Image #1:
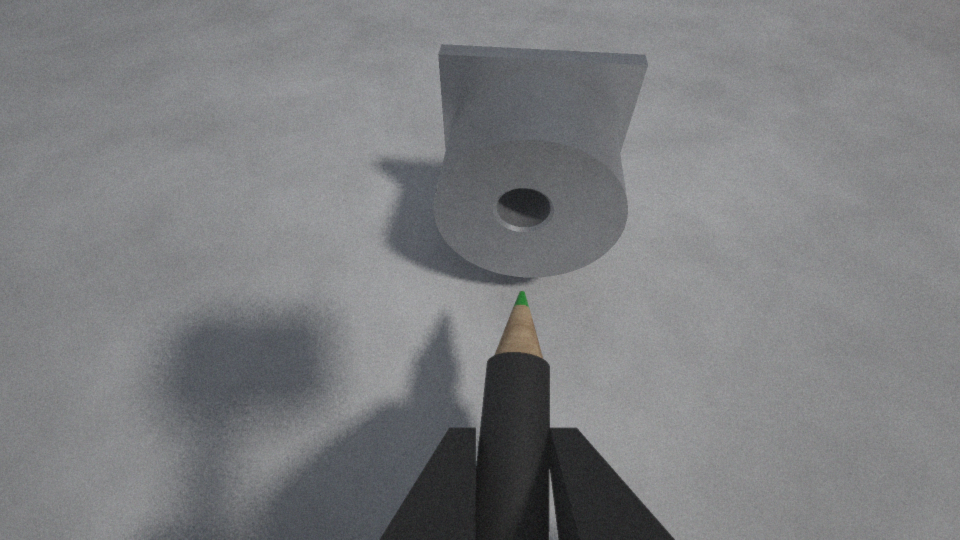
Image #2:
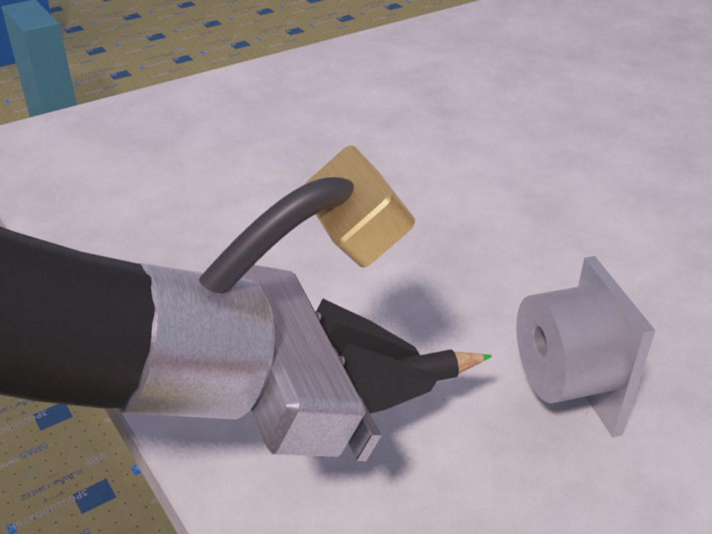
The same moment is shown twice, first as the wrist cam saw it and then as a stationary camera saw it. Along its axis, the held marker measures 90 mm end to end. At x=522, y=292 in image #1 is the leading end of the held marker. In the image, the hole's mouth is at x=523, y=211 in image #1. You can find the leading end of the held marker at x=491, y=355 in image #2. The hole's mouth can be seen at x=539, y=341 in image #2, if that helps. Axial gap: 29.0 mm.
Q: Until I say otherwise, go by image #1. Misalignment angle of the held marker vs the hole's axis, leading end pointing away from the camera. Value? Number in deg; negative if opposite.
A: 0
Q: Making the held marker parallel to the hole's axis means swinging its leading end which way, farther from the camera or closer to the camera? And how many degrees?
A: 0°
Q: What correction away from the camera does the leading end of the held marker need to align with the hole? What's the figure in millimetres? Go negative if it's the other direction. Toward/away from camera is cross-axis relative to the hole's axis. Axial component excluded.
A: -2.8
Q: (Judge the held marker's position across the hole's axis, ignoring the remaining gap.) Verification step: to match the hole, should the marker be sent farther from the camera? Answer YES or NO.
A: NO
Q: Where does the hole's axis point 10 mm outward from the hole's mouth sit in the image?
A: x=521, y=234
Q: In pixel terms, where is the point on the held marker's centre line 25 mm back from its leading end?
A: x=517, y=377
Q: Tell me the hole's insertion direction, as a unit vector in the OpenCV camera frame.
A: [0.10, -0.79, 0.60]
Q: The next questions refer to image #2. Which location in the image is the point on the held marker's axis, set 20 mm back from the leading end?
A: x=457, y=362
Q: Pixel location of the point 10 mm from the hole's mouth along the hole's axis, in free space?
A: x=522, y=344
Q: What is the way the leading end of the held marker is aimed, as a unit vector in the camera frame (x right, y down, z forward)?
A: [0.96, -0.16, 0.22]
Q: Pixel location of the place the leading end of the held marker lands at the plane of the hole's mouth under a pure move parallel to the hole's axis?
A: x=539, y=346
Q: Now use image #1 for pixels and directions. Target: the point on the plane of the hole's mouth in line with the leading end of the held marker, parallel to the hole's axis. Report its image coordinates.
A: x=526, y=217
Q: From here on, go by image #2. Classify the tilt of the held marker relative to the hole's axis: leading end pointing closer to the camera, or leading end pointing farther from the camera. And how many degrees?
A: 0°
